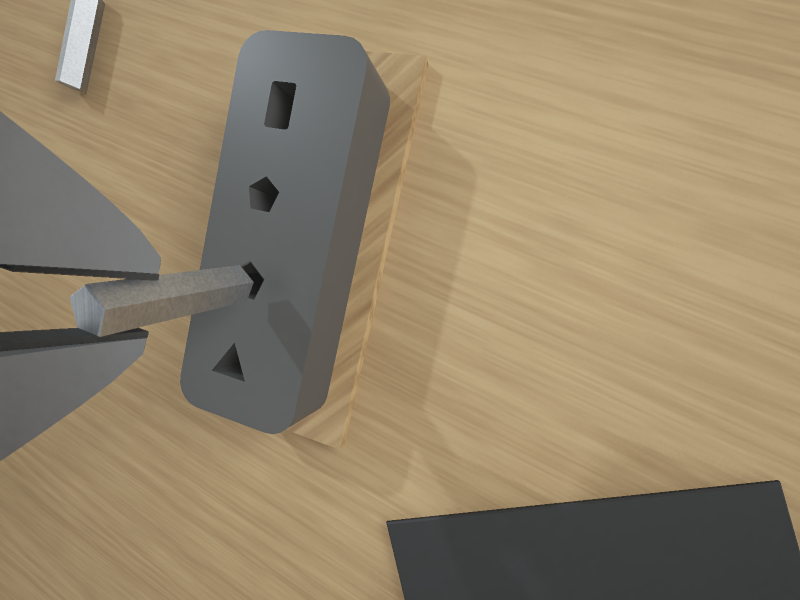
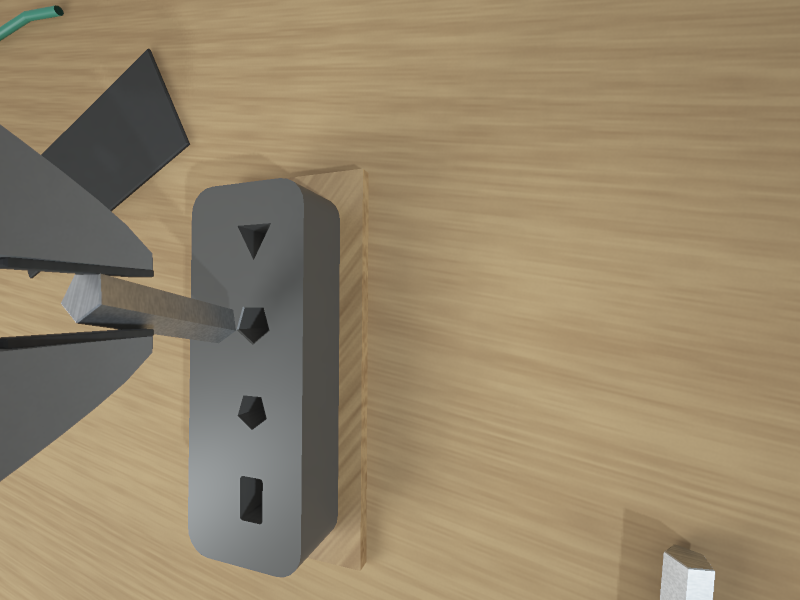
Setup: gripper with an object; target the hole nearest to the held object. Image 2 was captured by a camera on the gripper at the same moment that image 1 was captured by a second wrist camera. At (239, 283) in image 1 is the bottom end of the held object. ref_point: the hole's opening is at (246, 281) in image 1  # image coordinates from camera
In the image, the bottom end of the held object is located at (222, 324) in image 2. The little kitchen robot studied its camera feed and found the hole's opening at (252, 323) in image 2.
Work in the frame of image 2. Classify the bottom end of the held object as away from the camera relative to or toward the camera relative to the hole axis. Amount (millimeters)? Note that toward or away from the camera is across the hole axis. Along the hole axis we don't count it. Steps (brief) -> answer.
Image 2: leading end at (222, 324), hole at (252, 323)
Image 1: leading end at (239, 283), hole at (246, 281)
Let g be the gap along the axis, d the offset away from image 2's camera, and s the offset downward in image 2
s ≈ -0.2 mm
In image 2 it looks 9.1 mm out along the axis: 0.65 g + 0.76 d = 9.1
In image 1 it looks 1.9 mm out along the axis: 0.61 g - 0.79 d - 0.1 s = 1.9
Solving: g = 8.8 mm, d = 4.4 mm
Answer: Away, 4.4 mm

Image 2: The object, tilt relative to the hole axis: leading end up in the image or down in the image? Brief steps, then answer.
Leading end at (222, 324)
30 mm back along its center line: (135, 306)
If it were straight, that would be at (126, 329)
The difference has a component of 22.1 px up in the image
At about 4.09 px/mm, that's 22.1 / 4.09 = 5.4 mm
Its rear end leans asin(5.4 / 30) = 10° that way, so its leading end points down in the image
Answer: Down

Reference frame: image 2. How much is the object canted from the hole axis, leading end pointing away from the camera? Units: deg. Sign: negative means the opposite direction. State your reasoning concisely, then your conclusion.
If it were straight, the object would be seen about 45° from end-on
It's seen about 41° from end-on
Its rear end leans 45 - 41 = 4° toward the camera, so its leading end points away from the camera
Answer: 4
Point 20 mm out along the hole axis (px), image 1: (200, 279)
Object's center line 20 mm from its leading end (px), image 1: (182, 294)
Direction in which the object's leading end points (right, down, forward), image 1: [0.36, -0.18, 0.91]
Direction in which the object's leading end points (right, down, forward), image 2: [0.24, 0.20, 0.95]
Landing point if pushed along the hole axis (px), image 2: (242, 323)
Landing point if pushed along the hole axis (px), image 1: (257, 284)

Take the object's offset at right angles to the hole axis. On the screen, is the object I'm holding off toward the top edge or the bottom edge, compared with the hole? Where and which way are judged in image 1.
bottom
